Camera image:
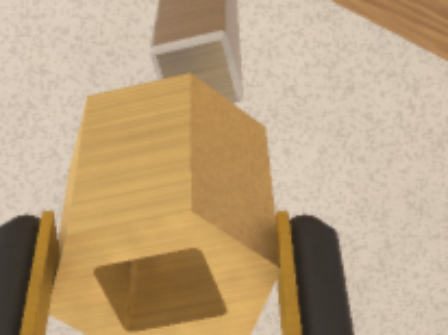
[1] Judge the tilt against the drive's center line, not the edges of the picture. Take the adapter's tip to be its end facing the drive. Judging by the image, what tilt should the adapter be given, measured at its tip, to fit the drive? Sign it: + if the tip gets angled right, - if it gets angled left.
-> 3°
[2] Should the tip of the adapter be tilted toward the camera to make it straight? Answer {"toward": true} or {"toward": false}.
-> {"toward": false}
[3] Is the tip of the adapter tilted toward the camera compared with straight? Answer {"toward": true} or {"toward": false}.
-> {"toward": true}
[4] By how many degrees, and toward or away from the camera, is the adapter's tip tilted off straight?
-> 15 degrees, toward the camera.
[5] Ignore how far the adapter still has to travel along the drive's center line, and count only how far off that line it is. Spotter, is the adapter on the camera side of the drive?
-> No
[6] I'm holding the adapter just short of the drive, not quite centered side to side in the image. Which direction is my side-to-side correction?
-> Rightward.
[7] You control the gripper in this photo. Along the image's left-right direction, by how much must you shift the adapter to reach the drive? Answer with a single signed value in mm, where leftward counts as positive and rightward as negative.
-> -4 mm
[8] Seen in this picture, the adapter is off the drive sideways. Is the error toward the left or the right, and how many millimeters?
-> Toward the left, 4 mm
